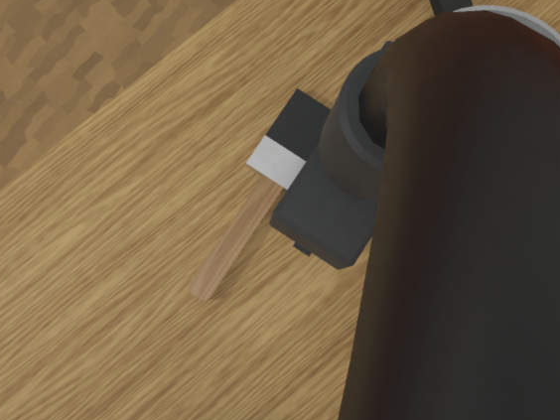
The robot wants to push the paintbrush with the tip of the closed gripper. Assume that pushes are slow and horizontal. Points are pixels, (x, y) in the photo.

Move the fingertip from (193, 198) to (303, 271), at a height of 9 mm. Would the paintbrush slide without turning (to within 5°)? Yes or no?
No

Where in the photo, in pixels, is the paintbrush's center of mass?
(274, 180)

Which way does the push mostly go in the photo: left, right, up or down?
right
